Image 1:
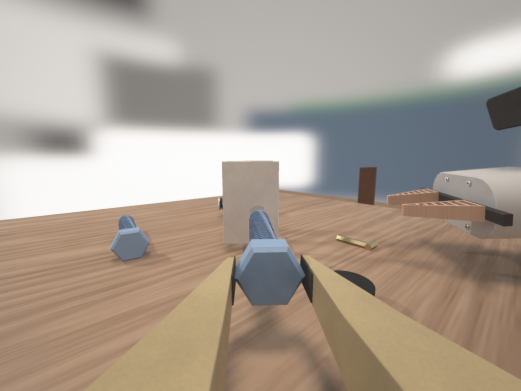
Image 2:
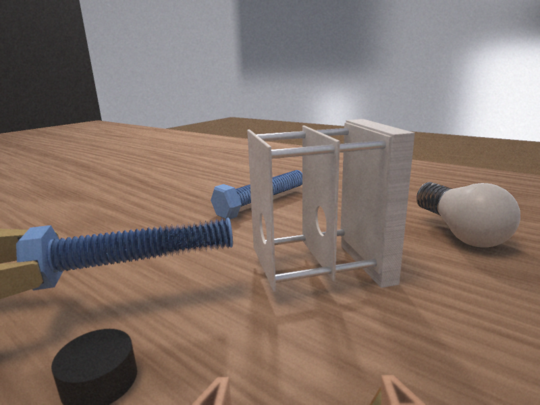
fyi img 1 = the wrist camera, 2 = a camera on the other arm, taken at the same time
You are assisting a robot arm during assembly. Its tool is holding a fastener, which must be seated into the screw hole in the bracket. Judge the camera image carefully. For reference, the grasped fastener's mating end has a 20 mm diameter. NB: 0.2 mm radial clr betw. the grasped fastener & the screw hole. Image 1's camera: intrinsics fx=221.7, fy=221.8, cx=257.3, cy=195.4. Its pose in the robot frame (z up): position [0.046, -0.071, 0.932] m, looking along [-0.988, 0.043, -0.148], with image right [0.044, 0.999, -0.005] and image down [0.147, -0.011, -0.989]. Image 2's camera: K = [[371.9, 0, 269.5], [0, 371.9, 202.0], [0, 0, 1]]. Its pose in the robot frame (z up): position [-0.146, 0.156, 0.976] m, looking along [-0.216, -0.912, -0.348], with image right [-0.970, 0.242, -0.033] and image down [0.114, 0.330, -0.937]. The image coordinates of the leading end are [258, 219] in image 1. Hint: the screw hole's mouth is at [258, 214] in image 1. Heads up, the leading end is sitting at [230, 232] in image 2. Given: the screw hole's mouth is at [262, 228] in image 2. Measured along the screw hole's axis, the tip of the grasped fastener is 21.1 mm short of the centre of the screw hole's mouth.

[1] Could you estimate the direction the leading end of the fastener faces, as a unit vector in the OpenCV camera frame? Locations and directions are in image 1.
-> [-0.04, -0.15, 0.99]

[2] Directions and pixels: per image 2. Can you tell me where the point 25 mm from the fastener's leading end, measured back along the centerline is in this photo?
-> [190, 237]

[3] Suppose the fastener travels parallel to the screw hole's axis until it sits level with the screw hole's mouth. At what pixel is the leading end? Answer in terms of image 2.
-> [262, 228]

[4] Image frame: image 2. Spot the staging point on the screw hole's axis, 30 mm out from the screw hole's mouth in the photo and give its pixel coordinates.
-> [216, 234]

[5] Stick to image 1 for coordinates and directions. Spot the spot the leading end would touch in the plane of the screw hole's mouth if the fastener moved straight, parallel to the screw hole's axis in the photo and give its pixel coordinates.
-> [258, 214]

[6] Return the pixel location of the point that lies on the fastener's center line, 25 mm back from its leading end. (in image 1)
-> [260, 226]
